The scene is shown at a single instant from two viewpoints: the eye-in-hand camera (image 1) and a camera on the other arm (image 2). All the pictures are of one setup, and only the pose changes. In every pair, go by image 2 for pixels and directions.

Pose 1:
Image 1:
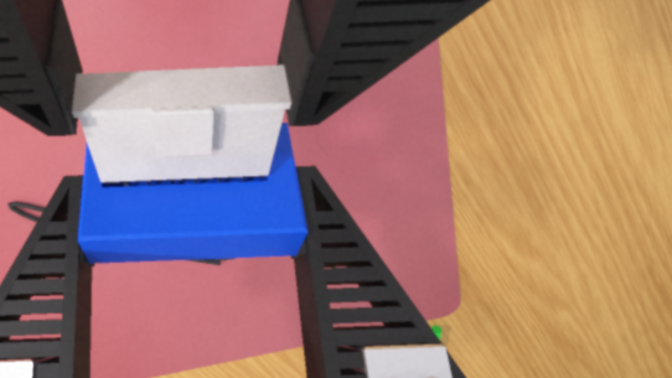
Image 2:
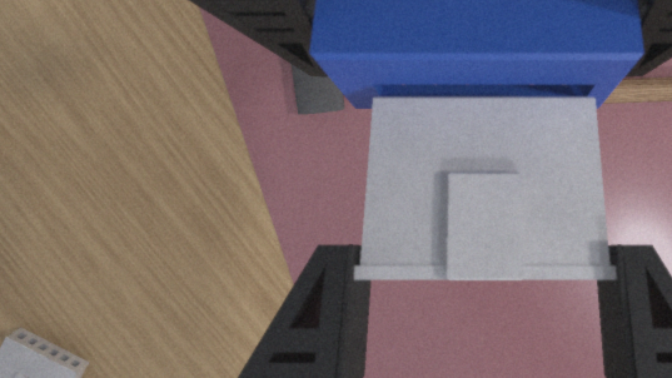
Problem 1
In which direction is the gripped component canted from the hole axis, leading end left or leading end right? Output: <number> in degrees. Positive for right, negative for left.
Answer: 0

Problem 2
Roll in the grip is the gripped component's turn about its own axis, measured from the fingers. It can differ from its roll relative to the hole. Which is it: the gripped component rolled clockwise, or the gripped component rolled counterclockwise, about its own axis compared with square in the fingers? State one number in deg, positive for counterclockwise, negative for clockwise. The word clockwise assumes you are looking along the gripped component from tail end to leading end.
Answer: 0

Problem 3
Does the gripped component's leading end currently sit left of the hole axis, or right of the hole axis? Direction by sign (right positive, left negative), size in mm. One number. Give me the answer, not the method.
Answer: 0.0

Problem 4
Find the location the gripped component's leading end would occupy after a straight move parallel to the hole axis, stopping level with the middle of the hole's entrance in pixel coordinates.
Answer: [483, 91]

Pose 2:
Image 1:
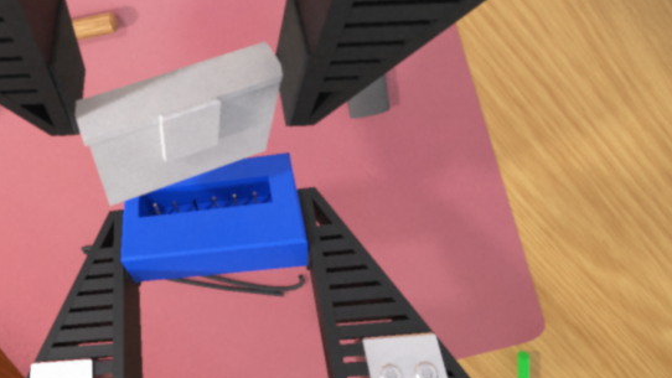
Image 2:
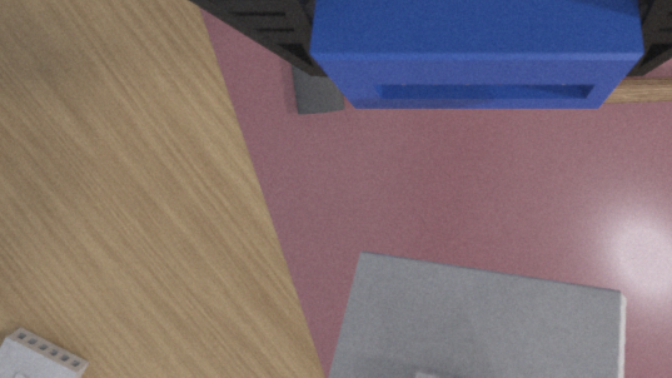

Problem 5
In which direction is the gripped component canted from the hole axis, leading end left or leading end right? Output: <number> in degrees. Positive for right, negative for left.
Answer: 9

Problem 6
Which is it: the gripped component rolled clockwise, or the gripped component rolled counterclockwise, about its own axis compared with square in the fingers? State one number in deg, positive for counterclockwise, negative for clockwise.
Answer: 19

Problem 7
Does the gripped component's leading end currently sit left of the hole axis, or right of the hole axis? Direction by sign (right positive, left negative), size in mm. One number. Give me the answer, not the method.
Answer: 0.4

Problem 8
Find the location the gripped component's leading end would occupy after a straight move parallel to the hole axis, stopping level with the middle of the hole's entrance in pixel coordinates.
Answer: [486, 77]

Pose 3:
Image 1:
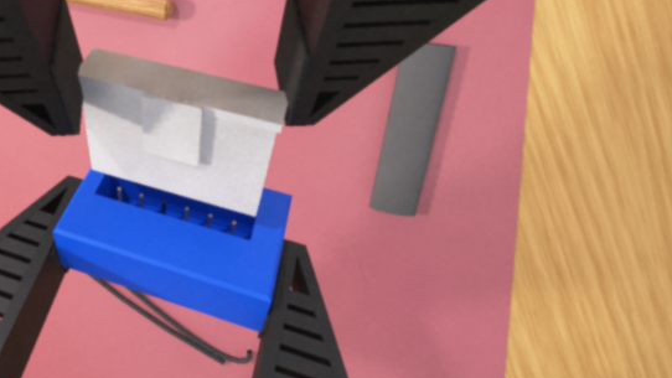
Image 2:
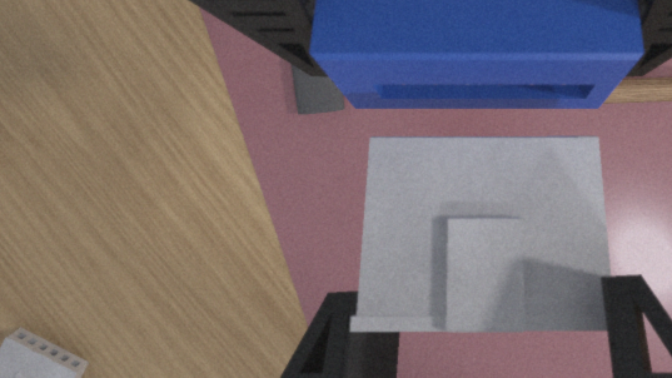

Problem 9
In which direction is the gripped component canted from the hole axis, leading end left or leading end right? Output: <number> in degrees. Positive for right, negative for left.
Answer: 0

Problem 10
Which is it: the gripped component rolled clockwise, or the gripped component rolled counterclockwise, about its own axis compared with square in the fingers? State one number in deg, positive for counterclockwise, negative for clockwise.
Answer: -20

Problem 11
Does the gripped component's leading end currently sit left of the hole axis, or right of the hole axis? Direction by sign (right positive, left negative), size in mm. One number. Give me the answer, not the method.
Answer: 0.0

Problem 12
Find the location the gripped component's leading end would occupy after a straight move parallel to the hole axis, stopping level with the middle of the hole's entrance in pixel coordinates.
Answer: [483, 92]
